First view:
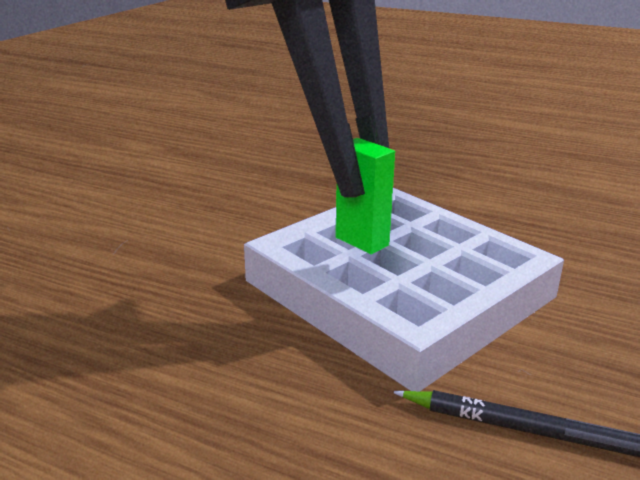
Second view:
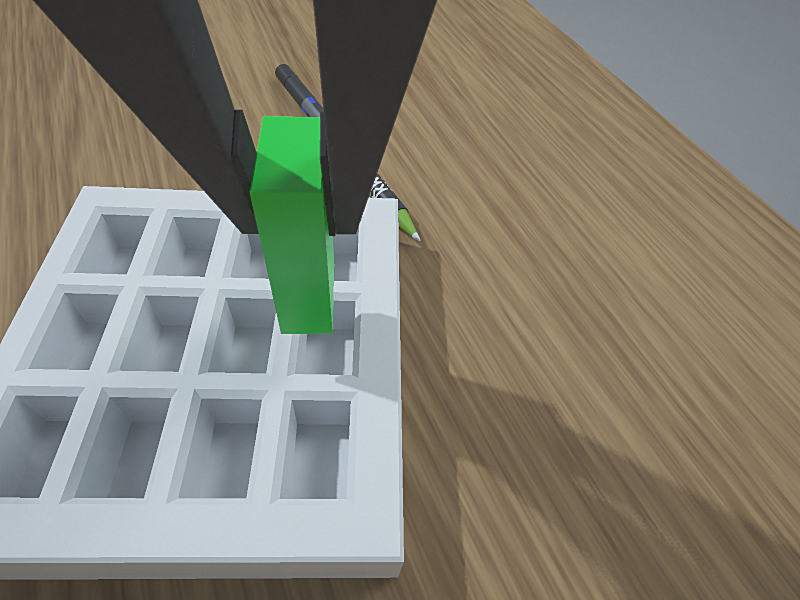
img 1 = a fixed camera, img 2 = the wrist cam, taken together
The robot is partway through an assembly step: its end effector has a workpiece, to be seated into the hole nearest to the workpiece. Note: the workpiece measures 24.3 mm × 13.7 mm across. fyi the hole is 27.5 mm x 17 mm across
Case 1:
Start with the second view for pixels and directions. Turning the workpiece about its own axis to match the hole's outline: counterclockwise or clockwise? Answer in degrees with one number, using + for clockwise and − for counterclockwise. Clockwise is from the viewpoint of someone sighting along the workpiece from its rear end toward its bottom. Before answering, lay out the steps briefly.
Across its bottom, its midline runs from (284, 298) to (333, 298)
Matched to the hole, that would run from (284, 297) to (333, 299)
So it's rolled about 2° counterclockwise
Answer: 2
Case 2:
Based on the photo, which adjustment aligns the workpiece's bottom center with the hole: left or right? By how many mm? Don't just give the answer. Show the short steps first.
Bottom at (309, 298), hole at (326, 332)
Gap along the axis ≈ 17.4 mm
Pushed straight in, it lands at (313, 331)
Its miss has a component of 13.0 px left
Scale that way ≈ 3.26 px/mm
Offset = 13.0 / 3.26 = 4.0 mm
Answer: right, 4.0 mm
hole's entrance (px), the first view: (355, 274)
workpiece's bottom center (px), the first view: (362, 241)
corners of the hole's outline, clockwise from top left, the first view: (324, 269), (348, 258), (386, 278), (362, 291)
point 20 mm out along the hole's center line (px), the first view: (356, 239)
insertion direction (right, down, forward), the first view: [-0.01, 0.88, 0.47]
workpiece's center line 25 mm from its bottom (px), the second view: (301, 237)
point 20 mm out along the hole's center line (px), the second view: (323, 293)
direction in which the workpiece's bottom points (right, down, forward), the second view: [-0.07, 0.60, 0.80]
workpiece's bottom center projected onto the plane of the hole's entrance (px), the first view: (361, 271)
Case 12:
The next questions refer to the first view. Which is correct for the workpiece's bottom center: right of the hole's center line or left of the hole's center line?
right
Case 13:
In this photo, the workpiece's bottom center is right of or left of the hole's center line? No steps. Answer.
right
